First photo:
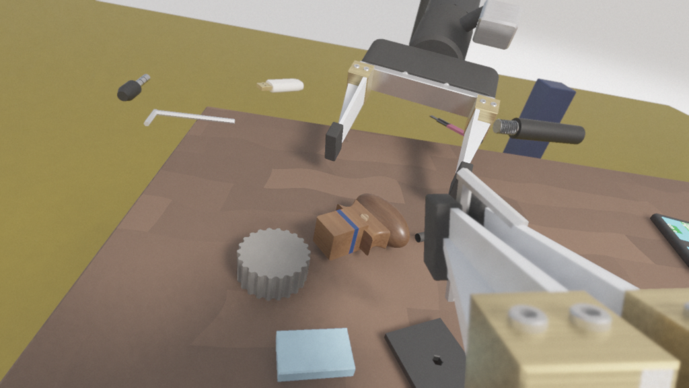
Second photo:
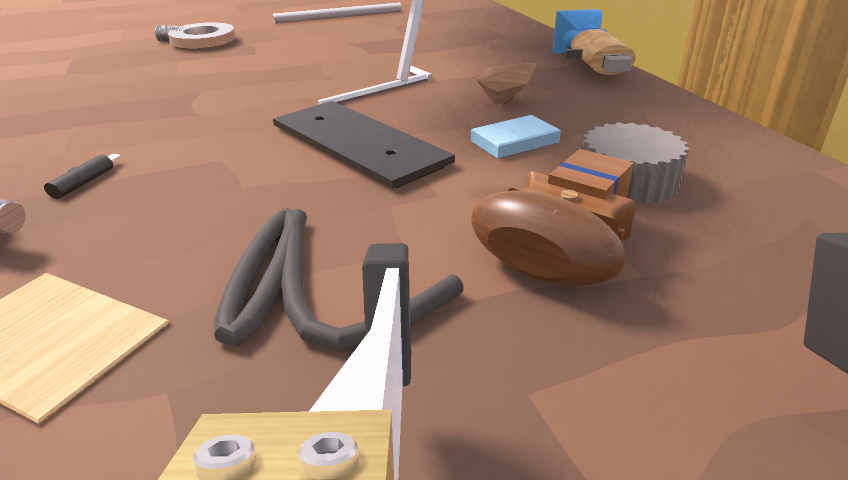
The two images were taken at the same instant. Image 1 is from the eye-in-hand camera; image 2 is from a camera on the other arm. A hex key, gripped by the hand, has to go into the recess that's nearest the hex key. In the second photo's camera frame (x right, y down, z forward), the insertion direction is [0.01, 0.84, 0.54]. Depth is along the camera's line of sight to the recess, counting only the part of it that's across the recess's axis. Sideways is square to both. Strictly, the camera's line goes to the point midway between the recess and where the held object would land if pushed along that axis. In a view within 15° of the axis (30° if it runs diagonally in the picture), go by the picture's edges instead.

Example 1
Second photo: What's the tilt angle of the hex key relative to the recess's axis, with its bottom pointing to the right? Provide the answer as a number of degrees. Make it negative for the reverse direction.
-14
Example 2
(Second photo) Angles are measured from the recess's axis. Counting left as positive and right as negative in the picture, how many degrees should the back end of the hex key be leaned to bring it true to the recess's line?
14°
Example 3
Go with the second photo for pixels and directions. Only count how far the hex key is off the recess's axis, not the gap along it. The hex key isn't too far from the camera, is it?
No, it isn't.
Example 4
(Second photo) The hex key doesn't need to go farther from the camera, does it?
Yes, it does.
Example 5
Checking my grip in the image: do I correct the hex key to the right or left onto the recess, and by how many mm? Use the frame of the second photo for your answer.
Left, 5 mm
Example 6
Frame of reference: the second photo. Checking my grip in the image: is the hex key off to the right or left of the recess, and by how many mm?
Right, 5 mm
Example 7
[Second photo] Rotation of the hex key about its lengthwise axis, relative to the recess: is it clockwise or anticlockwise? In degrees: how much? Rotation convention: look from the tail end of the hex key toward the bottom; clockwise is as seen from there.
Unclear from this view: probably between 16° clockwise and 13° anticlockwise. A closer look or another angle would help.
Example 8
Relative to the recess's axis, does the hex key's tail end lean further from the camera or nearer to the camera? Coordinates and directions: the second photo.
further
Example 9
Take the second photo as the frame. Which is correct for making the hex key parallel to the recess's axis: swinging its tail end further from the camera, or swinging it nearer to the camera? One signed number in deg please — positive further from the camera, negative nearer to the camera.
-13
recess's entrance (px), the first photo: (437, 360)
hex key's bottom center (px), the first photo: (450, 298)
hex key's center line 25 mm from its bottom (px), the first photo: (455, 260)
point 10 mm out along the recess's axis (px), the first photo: (445, 346)
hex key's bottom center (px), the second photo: (401, 80)
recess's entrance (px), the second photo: (390, 152)
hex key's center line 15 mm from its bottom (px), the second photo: (411, 36)
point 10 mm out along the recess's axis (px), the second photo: (389, 127)
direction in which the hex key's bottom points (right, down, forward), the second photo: [-0.22, 0.92, 0.32]
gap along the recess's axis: 30 mm
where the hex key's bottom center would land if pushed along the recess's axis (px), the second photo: (404, 159)
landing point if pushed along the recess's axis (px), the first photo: (427, 342)
